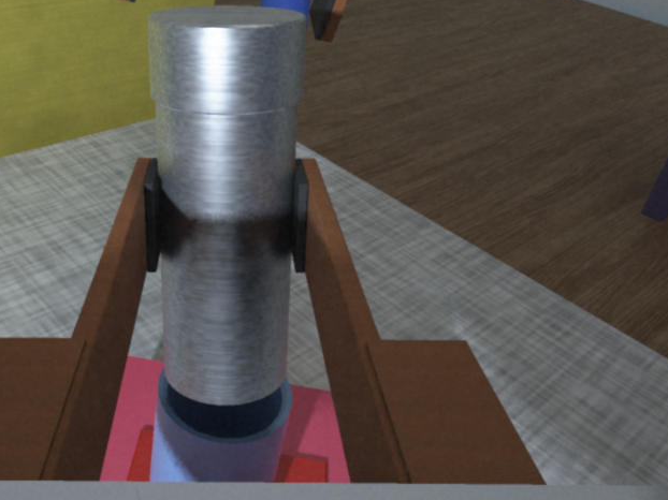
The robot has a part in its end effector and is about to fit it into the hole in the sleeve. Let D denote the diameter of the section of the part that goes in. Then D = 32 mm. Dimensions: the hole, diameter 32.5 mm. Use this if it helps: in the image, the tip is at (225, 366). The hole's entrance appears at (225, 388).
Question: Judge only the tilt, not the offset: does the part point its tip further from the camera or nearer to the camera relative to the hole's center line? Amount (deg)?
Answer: 10 degrees nearer

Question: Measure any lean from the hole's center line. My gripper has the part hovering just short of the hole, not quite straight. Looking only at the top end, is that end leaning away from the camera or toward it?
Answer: Away from the camera.

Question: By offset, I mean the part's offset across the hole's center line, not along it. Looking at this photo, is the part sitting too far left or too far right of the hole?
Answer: It's sitting too far left.

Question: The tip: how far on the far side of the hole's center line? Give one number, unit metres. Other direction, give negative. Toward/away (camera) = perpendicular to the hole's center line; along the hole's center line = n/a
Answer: -0.0065

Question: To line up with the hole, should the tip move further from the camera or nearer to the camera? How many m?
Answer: 0.0065 m further

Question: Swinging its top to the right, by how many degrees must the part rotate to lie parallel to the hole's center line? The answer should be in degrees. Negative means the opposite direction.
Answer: 7
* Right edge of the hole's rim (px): (282, 398)
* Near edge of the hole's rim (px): (218, 434)
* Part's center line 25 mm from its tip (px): (225, 282)
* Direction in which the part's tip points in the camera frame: [0.00, 0.93, 0.37]
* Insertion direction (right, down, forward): [-0.11, 0.84, 0.53]
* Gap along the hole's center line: 0.0147 m
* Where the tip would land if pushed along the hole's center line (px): (219, 405)
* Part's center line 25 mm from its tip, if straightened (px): (236, 292)
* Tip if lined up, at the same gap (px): (231, 350)
